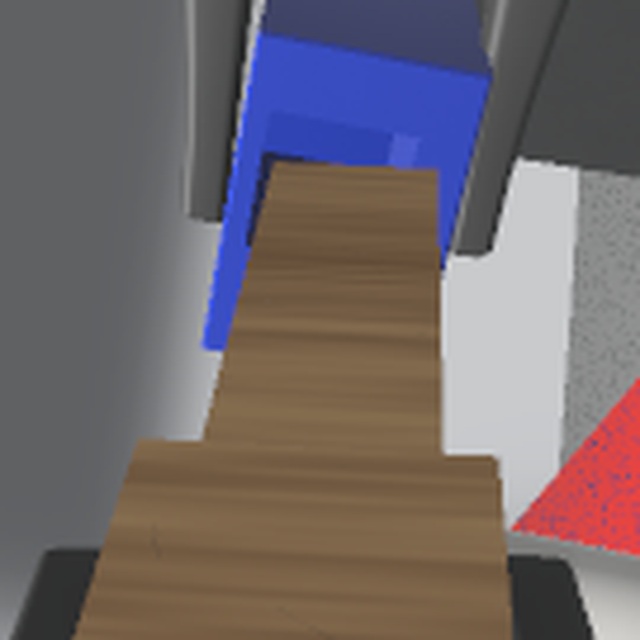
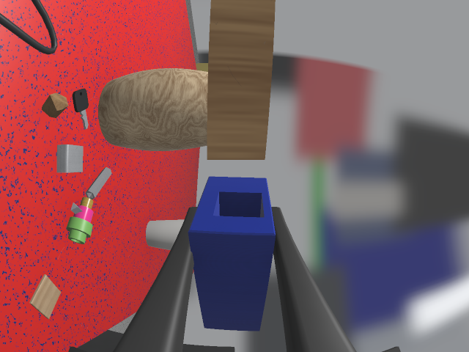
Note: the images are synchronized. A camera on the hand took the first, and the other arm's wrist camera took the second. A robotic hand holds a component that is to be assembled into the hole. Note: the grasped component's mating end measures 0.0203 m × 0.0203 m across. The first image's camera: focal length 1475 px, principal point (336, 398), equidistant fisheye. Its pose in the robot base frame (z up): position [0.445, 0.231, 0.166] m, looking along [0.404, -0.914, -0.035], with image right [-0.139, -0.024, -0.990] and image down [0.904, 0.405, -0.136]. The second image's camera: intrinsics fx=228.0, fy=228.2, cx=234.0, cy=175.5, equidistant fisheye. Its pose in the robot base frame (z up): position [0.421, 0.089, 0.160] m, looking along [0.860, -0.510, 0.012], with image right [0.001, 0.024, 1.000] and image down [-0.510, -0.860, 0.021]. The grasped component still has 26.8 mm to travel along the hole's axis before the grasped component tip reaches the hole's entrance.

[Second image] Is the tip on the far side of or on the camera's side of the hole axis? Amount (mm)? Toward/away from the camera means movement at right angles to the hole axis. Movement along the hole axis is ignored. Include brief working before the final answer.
The second image: tip at (233, 150), hole at (239, 203)
The first image: tip at (353, 240), hole at (330, 192)
Let g be the gap along the axis, d the offset away from the second image's camera, and s the offset to the right in the second image
s ≈ -2.8 mm
In the second image it looks 20.3 mm out along the axis: 0.86 g + 0.52 d + 0.01 s = 20.3
In the first image it looks 5.9 mm out along the axis: 0.38 g + 0.92 d - 0.08 s = 5.9
Solving: g = 26.5 mm, d = -4.8 mm
Final answer: camera's side, 4.8 mm
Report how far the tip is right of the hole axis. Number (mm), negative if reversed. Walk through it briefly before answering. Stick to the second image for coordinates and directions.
Tip at (233, 150), hole at (239, 203)
Gap along the axis ≈ 26.8 mm
Pushed straight in, it lands at (233, 209)
Its miss has a component of 6.3 px left
Scale that way ≈ 2.24 px/mm
Offset = 6.3 / 2.24 = 2.8 mm
Final answer: -2.8
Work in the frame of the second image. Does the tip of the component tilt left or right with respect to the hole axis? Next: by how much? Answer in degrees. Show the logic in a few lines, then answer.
Tip at (233, 150)
50 mm back along its center line: (239, 18)
If it were straight, that would be at (234, 18)
The difference has a component of 5.0 px right
At about 2.84 px/mm, that's 5.0 / 2.84 = 1.8 mm
Its rear end leans asin(1.8 / 50) = 2° that way, so its tip points left
Final answer: left, 2°
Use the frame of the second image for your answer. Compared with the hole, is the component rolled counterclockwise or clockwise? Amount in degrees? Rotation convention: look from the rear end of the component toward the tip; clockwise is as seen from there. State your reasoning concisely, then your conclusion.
Across its tip, its midline runs from (207, 150) to (258, 150)
Matched to the hole, that would run from (207, 149) to (259, 152)
So it's rolled about 10° counterclockwise
Final answer: counterclockwise, 10°
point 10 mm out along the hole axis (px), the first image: (328, 220)
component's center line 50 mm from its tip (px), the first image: (330, 446)
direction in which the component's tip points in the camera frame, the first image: [0.05, -0.49, 0.87]
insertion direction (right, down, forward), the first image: [0.02, -0.51, 0.86]
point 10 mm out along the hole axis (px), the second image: (239, 183)
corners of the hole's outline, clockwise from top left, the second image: (218, 191), (261, 193), (264, 217), (213, 215)
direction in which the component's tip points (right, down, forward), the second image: [-0.04, 0.91, 0.42]
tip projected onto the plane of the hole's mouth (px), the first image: (355, 162)
